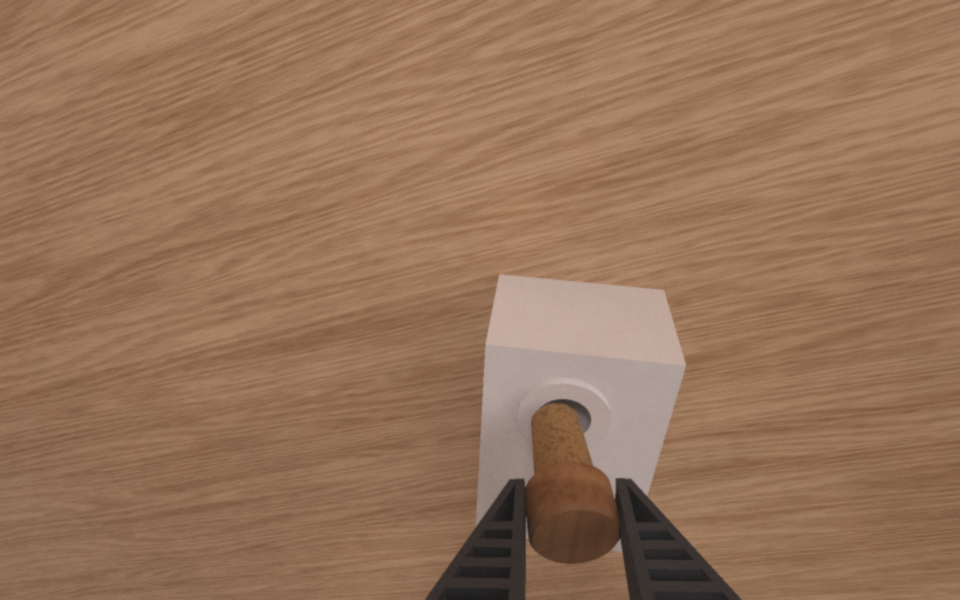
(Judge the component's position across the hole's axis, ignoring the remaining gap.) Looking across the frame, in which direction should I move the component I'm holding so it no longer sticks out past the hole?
To the right.

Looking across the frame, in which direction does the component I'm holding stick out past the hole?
To the left.

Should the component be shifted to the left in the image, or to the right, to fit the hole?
It should be shifted to the right.

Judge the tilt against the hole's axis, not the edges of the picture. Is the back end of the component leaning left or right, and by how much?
Right, 8°

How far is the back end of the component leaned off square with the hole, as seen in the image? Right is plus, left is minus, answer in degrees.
8°
